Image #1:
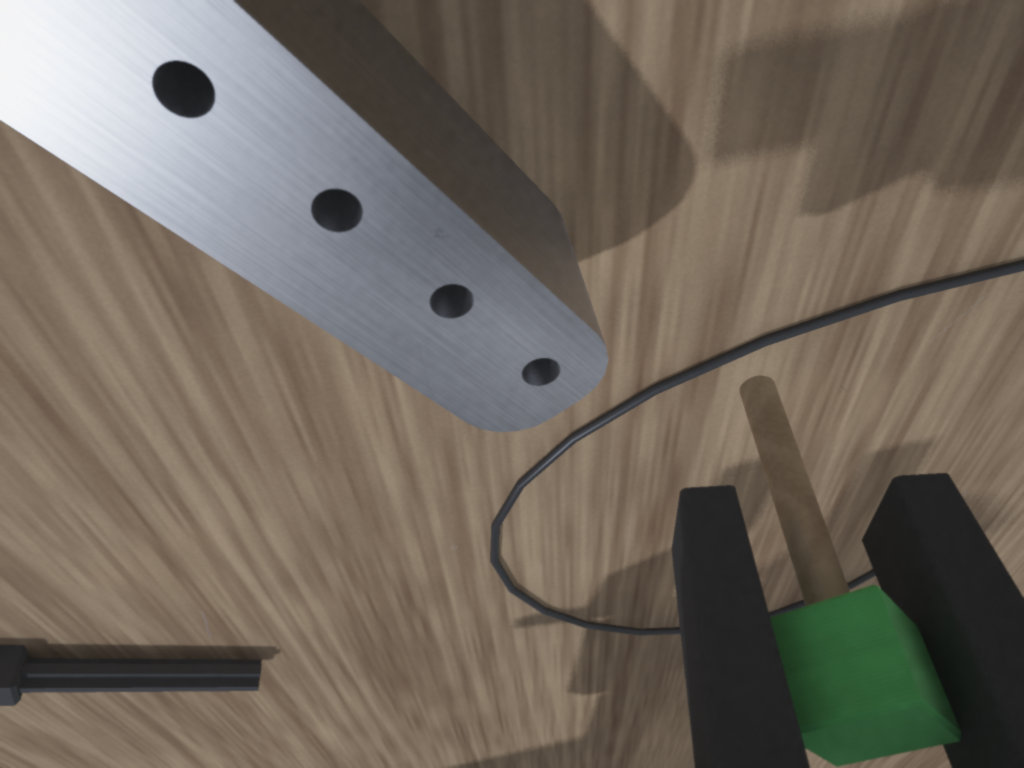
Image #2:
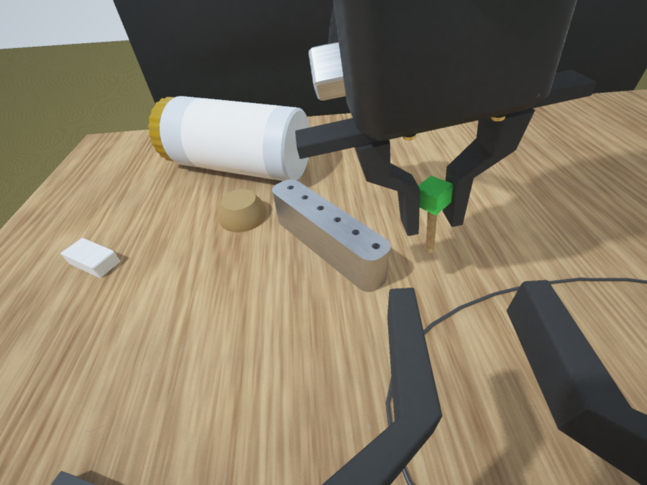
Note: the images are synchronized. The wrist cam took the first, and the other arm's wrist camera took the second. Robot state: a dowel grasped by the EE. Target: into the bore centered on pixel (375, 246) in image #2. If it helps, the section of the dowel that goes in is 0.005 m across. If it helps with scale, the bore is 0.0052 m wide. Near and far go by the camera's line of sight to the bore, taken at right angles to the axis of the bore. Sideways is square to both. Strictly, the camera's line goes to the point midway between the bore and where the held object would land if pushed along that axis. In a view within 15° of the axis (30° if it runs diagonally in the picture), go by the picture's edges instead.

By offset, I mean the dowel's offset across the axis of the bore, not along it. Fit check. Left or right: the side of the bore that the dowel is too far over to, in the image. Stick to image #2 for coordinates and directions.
Right

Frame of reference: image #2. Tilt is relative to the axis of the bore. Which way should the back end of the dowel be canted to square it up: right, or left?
It should be canted right.

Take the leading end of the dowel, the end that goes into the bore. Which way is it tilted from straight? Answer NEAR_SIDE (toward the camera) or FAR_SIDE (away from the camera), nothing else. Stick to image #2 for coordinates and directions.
FAR_SIDE
